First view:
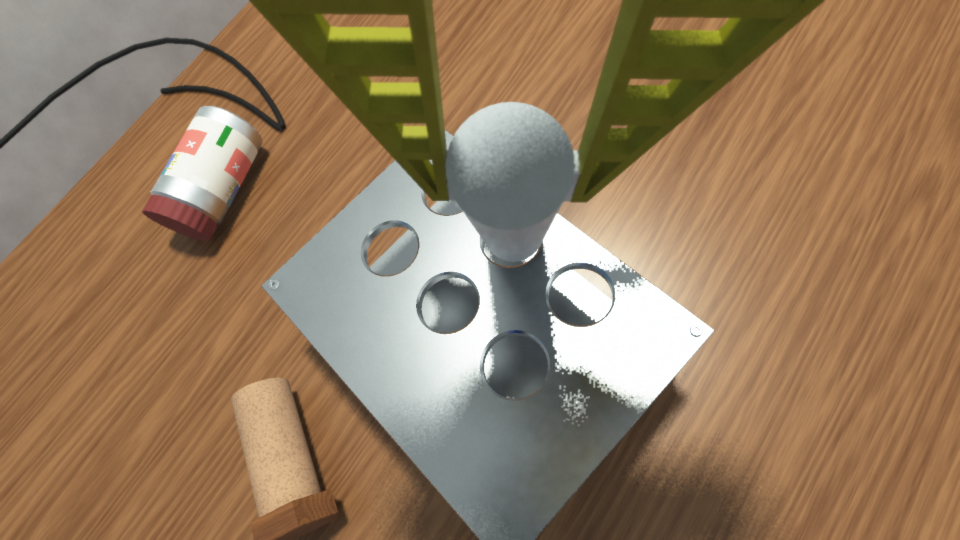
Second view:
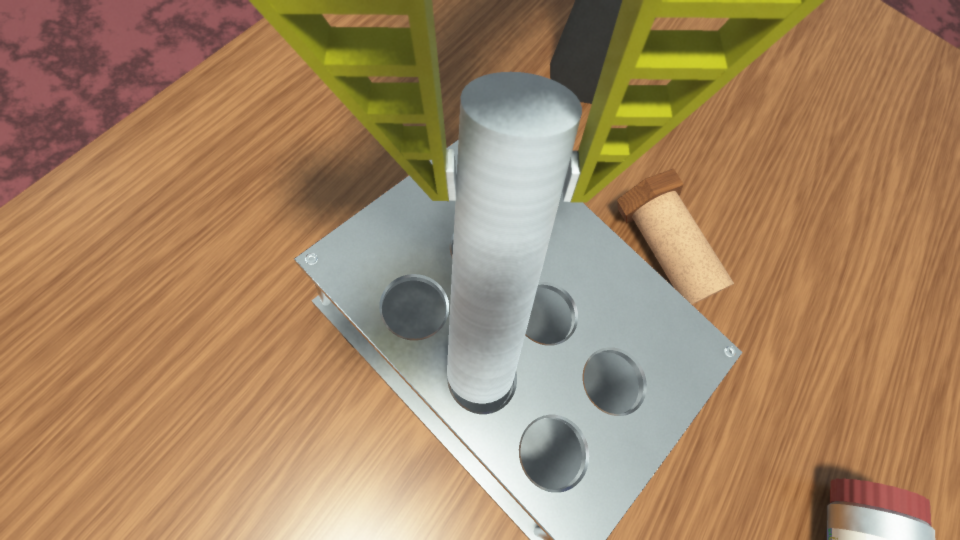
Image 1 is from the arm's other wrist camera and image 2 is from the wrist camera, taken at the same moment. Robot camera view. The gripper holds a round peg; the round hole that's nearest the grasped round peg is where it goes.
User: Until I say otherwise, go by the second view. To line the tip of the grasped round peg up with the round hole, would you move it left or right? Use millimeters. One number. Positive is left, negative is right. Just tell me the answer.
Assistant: -2

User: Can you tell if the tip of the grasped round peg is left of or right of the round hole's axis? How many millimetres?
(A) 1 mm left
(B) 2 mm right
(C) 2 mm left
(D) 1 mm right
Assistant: C

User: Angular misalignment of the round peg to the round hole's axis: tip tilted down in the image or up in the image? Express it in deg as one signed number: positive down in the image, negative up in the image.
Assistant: 19.4

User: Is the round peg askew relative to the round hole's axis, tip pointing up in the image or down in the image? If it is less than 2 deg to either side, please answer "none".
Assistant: Down
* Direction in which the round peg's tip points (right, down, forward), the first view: [0.07, 0.04, 1.00]
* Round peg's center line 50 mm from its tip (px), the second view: (491, 299)

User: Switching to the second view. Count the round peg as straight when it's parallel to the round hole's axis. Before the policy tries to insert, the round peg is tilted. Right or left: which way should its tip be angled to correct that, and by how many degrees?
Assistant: Left, 5.4 degrees
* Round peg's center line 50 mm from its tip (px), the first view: (512, 216)
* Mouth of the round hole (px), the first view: (510, 238)

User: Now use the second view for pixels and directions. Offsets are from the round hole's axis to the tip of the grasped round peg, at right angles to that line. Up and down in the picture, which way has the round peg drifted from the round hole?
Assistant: Up

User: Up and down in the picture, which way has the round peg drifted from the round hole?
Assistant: Up
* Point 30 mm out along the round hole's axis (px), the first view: (502, 208)
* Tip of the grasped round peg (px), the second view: (480, 372)
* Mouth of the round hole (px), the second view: (482, 377)
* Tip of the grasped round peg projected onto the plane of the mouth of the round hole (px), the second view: (477, 375)
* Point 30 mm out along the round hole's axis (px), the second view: (496, 364)
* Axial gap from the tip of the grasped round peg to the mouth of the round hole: 8 mm
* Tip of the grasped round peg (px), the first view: (513, 231)
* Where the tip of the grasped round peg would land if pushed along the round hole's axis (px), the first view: (515, 239)

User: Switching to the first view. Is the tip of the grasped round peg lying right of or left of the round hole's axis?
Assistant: Right

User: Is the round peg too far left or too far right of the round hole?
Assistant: right
